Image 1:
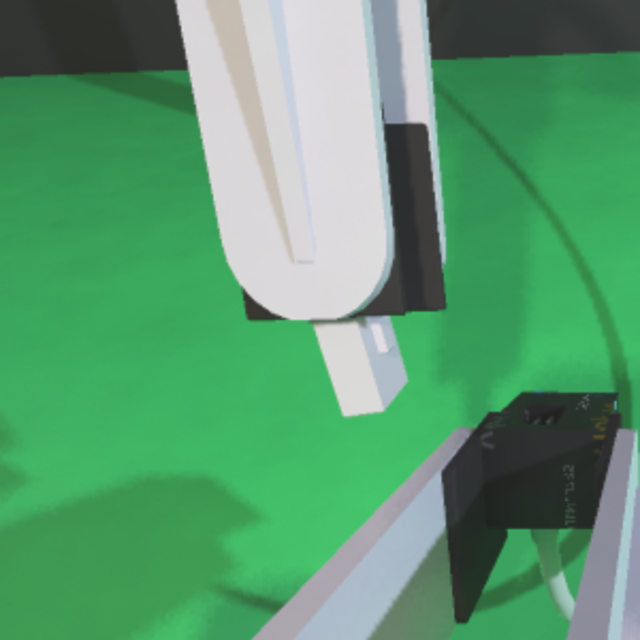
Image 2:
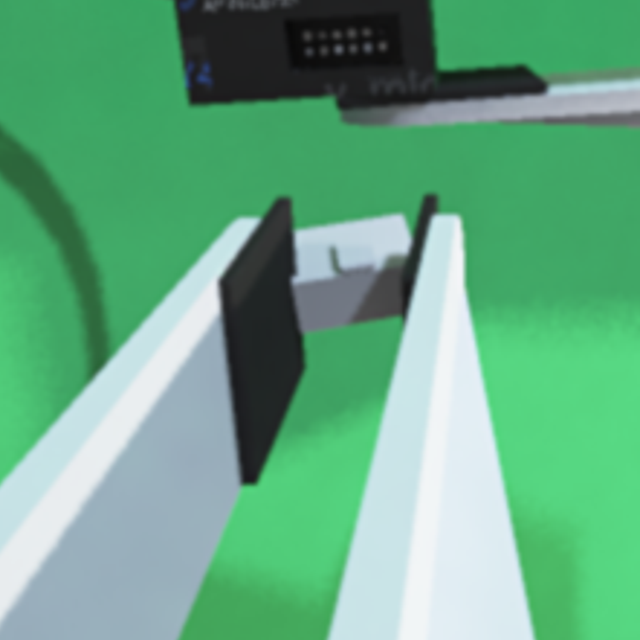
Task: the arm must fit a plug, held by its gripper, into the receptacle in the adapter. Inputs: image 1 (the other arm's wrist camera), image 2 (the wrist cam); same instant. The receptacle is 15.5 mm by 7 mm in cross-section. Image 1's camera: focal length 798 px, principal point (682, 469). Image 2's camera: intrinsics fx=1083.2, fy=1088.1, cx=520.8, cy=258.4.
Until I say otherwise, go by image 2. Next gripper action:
Tilt the plug's back end 10° left and 8° up in the image, pivoting on its leading end. Roll it 2° clockwise, as seen from its back end. Move the plug 27 mm up in the image. Then guide it straight in.
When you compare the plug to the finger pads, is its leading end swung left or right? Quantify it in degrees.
left, 12°
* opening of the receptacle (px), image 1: (540, 414)
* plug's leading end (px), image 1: (378, 399)
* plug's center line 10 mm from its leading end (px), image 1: (360, 341)
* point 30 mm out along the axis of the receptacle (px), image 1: (534, 225)
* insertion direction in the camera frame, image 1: [-0.02, 0.96, 0.26]
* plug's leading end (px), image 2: (352, 243)
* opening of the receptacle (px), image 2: (343, 42)
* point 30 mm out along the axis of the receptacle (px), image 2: (311, 68)
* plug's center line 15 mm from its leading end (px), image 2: (361, 289)
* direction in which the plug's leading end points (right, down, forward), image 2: [-0.22, -0.40, 0.89]
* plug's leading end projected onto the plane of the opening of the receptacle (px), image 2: (353, 239)
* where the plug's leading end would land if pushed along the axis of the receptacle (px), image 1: (378, 410)
